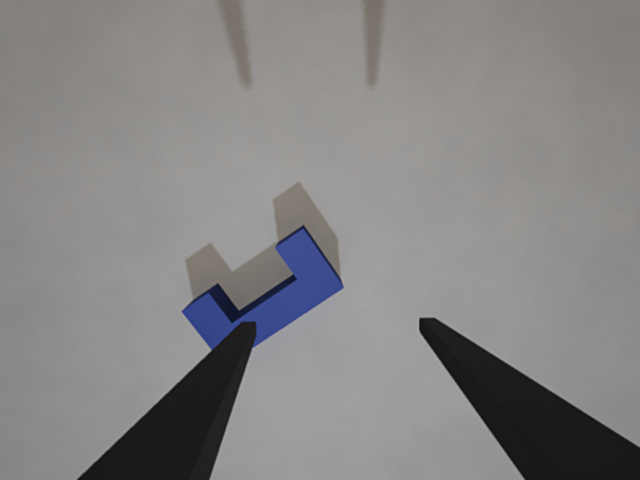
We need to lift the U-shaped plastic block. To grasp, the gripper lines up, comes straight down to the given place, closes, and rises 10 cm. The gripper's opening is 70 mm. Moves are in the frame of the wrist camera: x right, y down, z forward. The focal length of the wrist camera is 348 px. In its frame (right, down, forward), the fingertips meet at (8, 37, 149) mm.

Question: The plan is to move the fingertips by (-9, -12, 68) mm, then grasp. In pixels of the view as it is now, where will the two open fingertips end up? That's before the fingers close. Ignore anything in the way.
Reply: (261, 280) and (373, 278)

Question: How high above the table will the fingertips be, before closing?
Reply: 28 mm

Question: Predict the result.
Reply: The fingers miss it, and close on air.
